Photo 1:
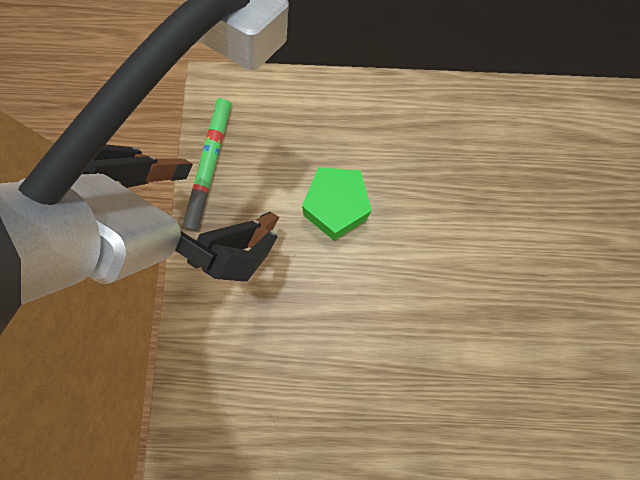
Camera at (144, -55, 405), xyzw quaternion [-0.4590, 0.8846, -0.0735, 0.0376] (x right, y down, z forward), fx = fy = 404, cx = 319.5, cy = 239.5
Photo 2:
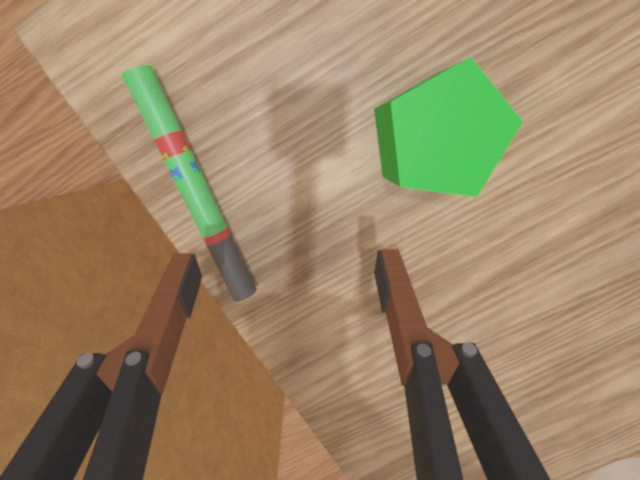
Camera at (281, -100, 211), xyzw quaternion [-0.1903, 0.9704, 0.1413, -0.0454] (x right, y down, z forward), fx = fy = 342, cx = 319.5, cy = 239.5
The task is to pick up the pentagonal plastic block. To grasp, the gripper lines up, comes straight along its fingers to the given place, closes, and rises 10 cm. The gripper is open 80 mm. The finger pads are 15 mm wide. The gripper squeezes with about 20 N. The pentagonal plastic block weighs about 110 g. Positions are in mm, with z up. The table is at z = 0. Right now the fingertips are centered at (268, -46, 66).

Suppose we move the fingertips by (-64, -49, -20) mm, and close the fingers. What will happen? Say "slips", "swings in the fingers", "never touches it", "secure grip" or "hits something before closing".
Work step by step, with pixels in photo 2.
Open fingertips: (366, 209) and (525, 206)
Their height above the table: 46 mm
Way in: clear.
Between the pads: nothing. They close 5 mm short of it.
Answer: never touches it
